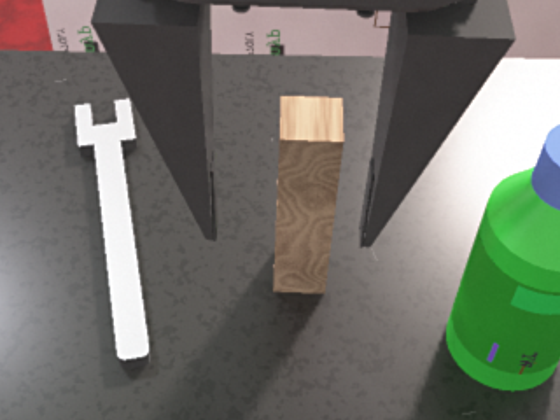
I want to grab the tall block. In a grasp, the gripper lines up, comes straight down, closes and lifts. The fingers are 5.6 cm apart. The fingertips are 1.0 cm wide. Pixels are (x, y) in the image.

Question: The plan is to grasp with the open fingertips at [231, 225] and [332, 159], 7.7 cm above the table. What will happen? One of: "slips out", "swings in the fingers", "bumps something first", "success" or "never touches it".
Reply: bumps something first
